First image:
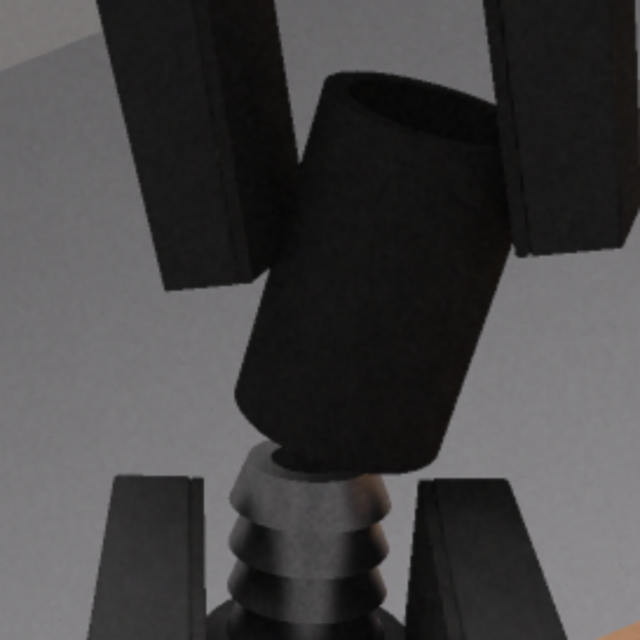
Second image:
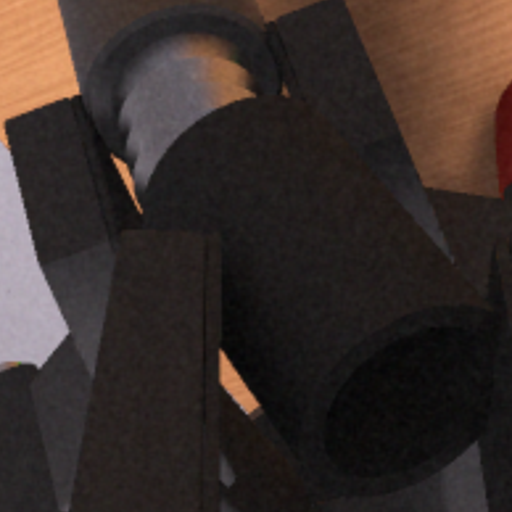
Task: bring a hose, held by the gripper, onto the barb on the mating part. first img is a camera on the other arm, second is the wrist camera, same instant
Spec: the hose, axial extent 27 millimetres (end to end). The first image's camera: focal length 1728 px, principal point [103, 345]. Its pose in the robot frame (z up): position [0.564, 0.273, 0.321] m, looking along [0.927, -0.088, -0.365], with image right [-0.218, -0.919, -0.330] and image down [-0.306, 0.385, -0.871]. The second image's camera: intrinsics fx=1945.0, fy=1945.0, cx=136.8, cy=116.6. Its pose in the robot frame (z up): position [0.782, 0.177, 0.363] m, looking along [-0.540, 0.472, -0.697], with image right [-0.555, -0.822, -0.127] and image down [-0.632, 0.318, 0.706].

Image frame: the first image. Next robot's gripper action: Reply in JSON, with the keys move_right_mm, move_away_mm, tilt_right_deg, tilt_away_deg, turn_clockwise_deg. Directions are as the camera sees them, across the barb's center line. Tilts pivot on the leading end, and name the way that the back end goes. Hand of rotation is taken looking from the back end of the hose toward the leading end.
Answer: {"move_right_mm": -1.8, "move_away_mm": -2.8, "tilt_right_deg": -14, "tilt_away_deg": 5, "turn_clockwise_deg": 0}
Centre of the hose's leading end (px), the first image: [335, 421]
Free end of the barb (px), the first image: [311, 458]
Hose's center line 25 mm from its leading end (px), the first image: [426, 138]
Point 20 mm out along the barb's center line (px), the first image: [321, 219]
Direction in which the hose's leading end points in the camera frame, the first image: [-0.22, 0.88, 0.41]
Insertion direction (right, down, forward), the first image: [0.00, 0.95, 0.31]
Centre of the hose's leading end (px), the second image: [239, 184]
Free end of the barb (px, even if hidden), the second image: [219, 200]
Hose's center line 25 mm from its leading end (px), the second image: [394, 383]
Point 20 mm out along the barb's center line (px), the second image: [271, 361]
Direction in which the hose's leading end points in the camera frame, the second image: [-0.40, -0.54, 0.74]
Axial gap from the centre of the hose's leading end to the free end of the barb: 2.3 mm
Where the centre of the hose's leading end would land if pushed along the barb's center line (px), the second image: [233, 168]
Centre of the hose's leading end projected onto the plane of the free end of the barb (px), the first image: [334, 446]
